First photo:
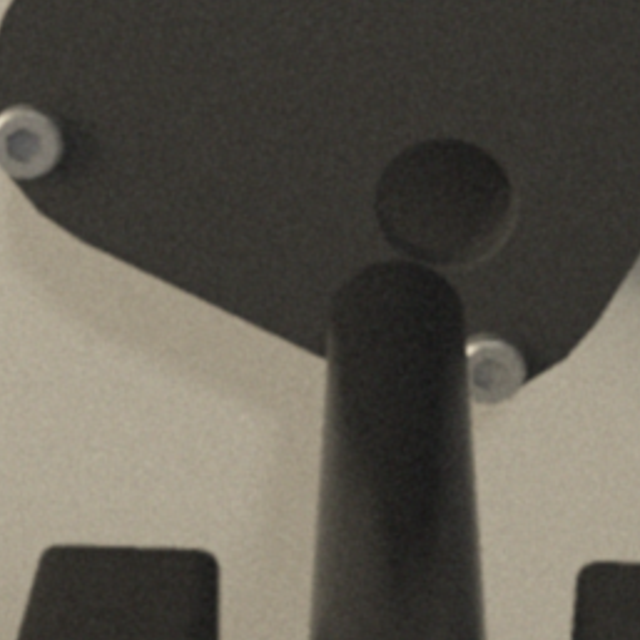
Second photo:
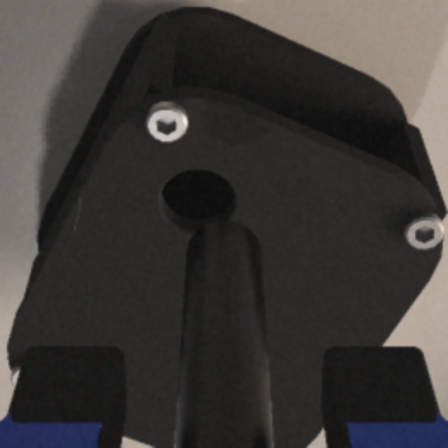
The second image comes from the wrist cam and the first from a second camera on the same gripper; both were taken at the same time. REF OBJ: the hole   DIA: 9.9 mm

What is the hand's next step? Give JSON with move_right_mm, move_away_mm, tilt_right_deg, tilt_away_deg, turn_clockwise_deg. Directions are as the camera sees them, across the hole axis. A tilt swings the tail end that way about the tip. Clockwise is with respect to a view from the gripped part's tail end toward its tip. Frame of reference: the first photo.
{"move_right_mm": 3.7, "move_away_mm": -2.1, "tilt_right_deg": 0, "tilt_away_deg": -5, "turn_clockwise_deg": 0}
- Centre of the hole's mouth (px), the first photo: (446, 205)
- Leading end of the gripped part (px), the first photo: (397, 320)
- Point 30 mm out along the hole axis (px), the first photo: (461, 407)
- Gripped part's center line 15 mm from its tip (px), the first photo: (397, 454)
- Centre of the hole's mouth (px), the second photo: (197, 202)
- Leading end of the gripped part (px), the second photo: (224, 253)
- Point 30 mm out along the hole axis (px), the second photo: (190, 363)
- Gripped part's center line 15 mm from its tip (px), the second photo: (224, 331)
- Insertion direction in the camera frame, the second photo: [0.00, -0.42, 0.91]
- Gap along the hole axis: 0.0142 m
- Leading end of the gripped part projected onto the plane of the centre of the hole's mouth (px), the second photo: (224, 186)
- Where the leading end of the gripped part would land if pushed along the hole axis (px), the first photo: (396, 234)
